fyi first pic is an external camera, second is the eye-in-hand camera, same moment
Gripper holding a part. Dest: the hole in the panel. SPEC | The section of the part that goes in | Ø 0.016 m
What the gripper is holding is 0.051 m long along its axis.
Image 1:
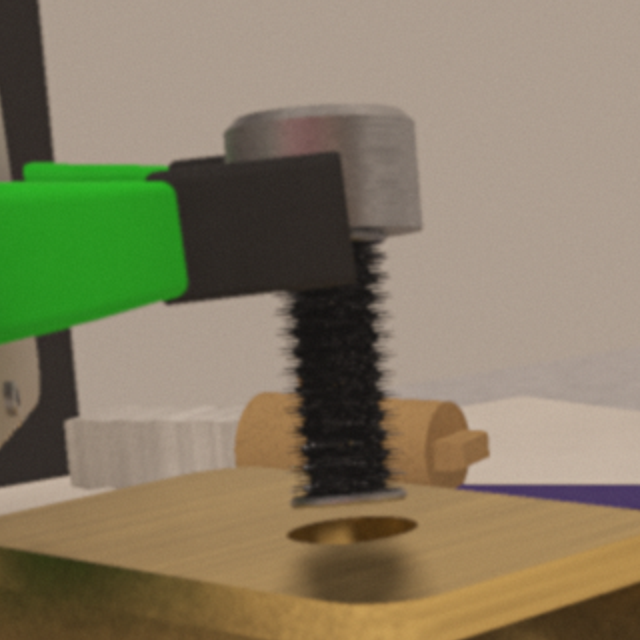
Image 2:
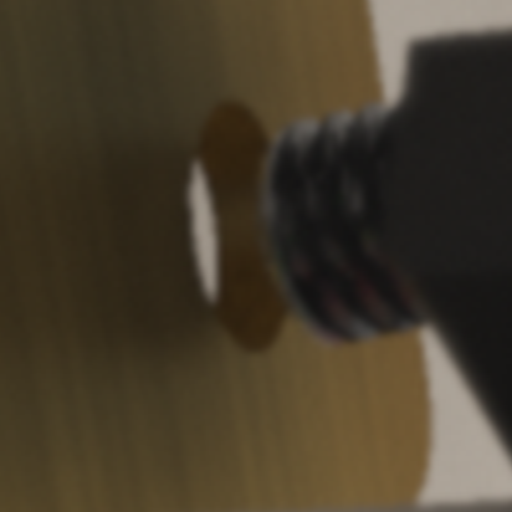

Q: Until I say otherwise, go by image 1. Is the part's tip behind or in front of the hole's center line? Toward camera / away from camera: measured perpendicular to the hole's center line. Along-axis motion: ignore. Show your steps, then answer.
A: Image 1: leading end at [348, 503], hole at [352, 529]
Image 2: leading end at [310, 235], hole at [246, 225]
Let g be the gap along the axis, d the offset away from image 1's camera, and s the offset to the right in image 1
s ≈ -0.2 mm
In image 1 it looks 3.4 mm out along the axis: 0.98 g + 0.2 d = 3.4
In image 2 it looks 1.2 mm across the axis (down is positive): -0.56 d - 0.83 s = 1.2
Solving: g = 3.8 mm, d = -1.8 mm
Answer: in front

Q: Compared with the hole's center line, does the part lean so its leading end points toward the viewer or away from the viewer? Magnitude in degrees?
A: 9° toward
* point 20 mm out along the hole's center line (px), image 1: [340, 379]
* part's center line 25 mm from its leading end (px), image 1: [333, 312]
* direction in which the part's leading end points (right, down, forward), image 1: [0.08, 1.00, 0.00]
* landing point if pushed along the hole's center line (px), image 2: [256, 242]
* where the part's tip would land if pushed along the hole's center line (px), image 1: [351, 532]

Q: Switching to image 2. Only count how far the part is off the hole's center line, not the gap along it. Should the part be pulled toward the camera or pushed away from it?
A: pulled

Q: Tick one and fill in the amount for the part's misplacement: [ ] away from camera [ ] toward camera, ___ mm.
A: Away from camera, 1.4 mm
